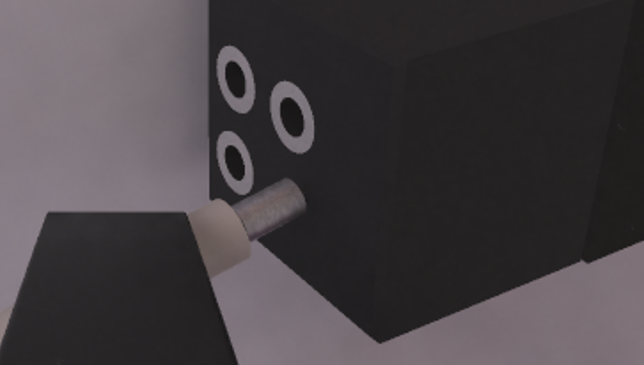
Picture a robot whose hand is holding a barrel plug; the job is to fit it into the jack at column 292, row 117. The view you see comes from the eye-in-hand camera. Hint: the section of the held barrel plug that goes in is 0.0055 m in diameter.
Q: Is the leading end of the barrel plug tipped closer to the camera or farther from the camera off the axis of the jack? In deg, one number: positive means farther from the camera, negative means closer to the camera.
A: -5.9

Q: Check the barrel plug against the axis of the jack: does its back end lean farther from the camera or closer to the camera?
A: Farther

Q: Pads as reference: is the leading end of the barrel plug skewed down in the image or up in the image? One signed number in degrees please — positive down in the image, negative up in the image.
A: -13.7

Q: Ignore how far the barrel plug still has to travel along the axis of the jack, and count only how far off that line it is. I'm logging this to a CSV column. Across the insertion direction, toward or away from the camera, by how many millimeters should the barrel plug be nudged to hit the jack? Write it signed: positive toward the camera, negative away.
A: -2

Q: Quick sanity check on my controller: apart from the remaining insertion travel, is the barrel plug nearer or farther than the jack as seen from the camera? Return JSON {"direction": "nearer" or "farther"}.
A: {"direction": "nearer"}

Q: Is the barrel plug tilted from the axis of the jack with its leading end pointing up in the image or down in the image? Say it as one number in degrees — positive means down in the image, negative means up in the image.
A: -8.8
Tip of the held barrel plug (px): (299, 193)
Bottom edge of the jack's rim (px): (298, 137)
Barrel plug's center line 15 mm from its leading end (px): (206, 242)
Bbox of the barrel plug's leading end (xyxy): [290, 180, 307, 206]
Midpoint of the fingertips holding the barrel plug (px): (116, 274)
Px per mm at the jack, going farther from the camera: 3.8
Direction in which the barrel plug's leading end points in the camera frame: [0.86, -0.42, 0.28]
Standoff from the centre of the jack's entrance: 4 mm
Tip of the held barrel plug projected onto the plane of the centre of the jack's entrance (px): (322, 185)
